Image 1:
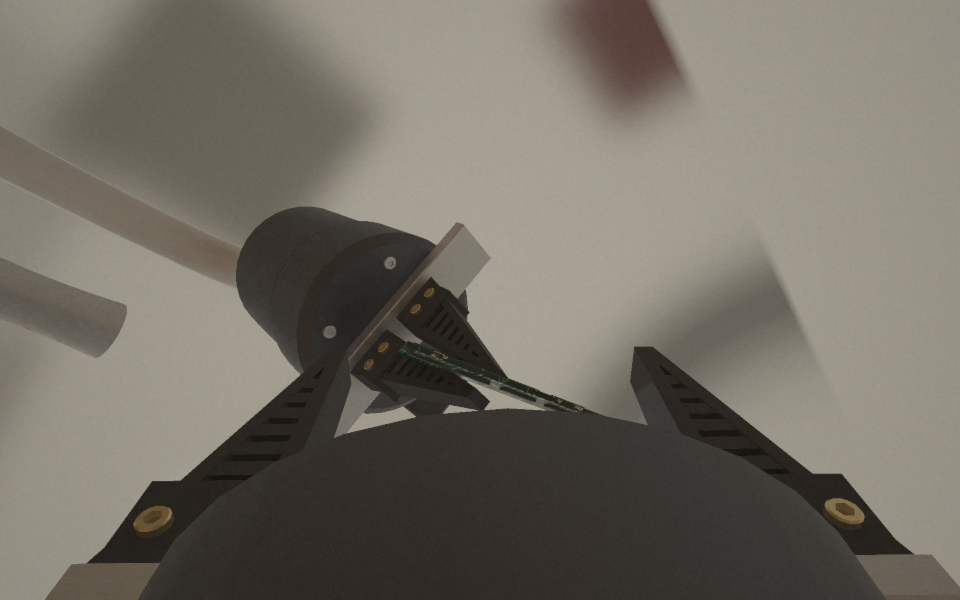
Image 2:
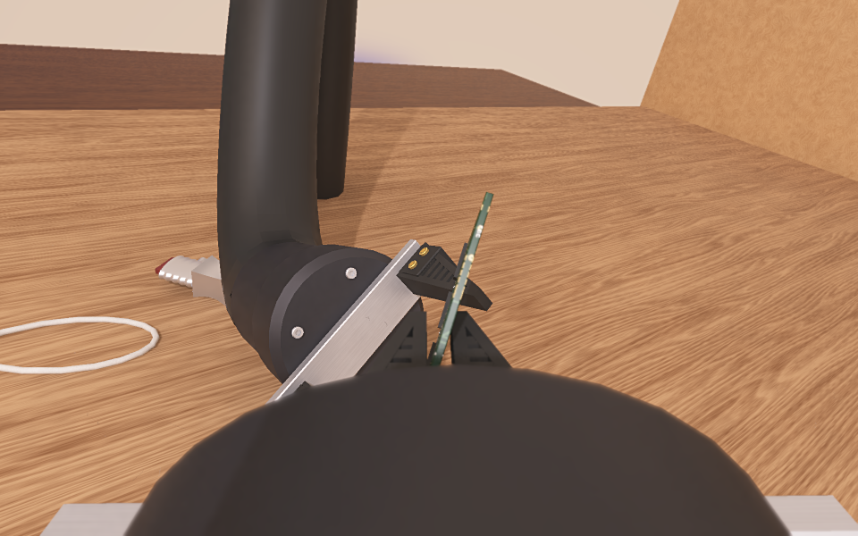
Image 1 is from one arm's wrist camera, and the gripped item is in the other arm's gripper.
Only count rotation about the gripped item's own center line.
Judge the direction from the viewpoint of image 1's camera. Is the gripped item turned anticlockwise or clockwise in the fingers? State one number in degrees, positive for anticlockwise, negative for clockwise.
+18
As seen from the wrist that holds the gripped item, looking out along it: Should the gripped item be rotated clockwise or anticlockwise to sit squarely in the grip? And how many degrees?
18° anticlockwise
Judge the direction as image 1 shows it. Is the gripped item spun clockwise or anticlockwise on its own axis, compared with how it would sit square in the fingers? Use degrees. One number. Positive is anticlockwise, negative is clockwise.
+18
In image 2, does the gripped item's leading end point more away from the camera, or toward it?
Away
